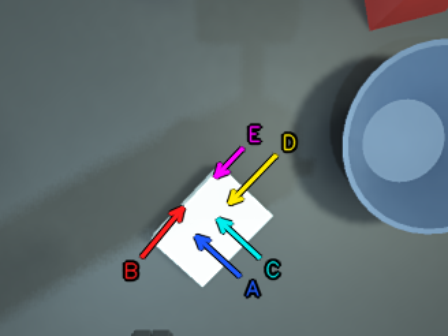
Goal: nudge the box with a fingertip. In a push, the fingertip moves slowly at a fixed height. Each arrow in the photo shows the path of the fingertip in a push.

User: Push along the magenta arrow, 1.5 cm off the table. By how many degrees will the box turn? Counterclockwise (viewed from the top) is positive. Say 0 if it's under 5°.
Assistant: 13
